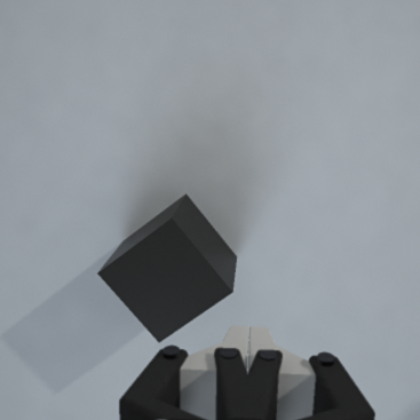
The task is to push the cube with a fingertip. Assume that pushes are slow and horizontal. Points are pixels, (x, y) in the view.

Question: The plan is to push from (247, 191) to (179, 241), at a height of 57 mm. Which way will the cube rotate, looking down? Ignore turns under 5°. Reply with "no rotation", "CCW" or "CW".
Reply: CCW

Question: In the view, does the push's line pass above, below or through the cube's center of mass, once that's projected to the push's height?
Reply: Above it

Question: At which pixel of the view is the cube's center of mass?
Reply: (173, 264)

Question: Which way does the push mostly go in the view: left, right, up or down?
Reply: left
